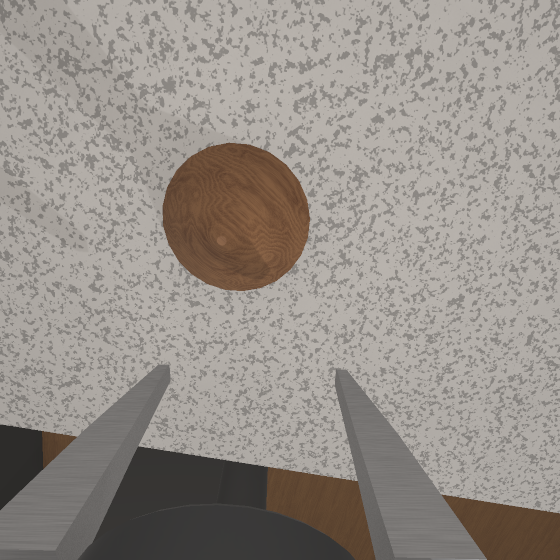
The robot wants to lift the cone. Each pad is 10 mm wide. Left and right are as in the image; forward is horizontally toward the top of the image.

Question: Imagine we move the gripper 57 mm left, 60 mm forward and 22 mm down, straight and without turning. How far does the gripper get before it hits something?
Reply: About 68 mm

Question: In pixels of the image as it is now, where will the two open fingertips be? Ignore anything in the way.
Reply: [55, 242] and [219, 247]

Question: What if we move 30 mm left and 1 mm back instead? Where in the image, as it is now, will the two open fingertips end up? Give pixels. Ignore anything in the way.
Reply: [108, 373] and [273, 378]

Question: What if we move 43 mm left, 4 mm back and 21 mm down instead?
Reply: [104, 355] and [251, 359]

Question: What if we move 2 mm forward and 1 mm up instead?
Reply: [168, 369] and [336, 373]
